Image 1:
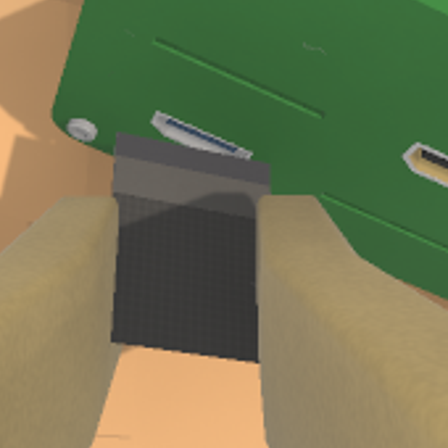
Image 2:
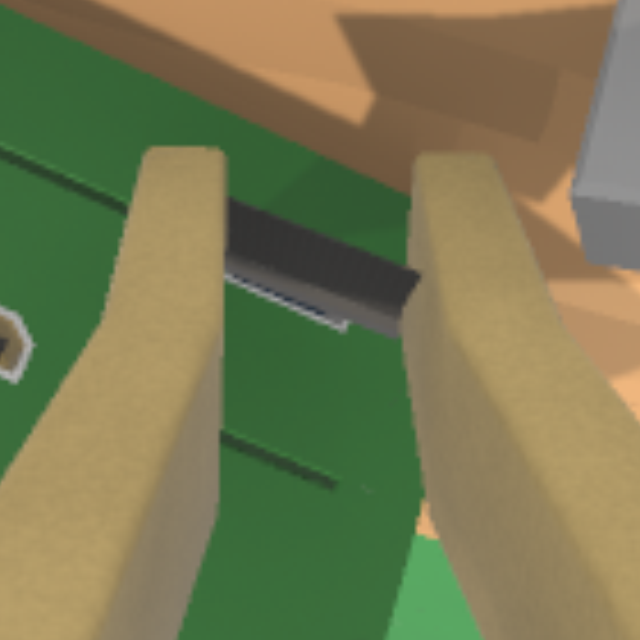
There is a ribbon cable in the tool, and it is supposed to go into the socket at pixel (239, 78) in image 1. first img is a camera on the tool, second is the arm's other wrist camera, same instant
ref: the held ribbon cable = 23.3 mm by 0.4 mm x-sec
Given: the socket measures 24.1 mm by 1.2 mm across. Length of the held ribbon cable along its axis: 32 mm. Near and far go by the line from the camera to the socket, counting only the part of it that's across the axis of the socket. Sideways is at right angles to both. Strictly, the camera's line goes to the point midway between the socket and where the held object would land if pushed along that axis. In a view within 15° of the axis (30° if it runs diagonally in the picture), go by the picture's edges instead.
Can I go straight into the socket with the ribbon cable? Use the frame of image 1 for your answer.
No. Swing the ribbon cable's rear end 16.0° left and 7.4° away from the camera, pivoting on its leading end. Move the ribbon cable 2.4 mm right and 16.4 mm toward the camera. Then push it straight in.

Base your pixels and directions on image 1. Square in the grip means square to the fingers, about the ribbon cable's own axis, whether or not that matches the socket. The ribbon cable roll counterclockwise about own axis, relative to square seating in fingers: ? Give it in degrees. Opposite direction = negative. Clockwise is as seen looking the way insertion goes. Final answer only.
-21.0
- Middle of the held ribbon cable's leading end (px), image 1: [194, 148]
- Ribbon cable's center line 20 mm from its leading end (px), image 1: [192, 272]
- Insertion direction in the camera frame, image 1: [0.30, -0.83, 0.47]
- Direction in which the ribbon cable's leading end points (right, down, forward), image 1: [0.00, -0.83, 0.55]
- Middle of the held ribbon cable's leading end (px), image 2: [299, 299]
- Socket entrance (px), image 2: [238, 442]
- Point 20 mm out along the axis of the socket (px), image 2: [303, 408]
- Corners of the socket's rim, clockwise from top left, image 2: [138, 394], [338, 479], [335, 490], [134, 404]
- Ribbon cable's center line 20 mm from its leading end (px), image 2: [310, 259]
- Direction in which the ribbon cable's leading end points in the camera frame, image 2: [-0.08, 0.35, 0.93]
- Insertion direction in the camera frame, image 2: [-0.37, 0.39, 0.85]
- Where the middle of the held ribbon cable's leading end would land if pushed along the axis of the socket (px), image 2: [289, 305]
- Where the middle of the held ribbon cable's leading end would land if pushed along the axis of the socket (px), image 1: [201, 131]

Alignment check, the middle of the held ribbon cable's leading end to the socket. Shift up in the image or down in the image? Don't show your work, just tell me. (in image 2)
Down

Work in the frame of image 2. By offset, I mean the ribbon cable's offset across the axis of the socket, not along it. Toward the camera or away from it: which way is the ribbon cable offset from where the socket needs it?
Away
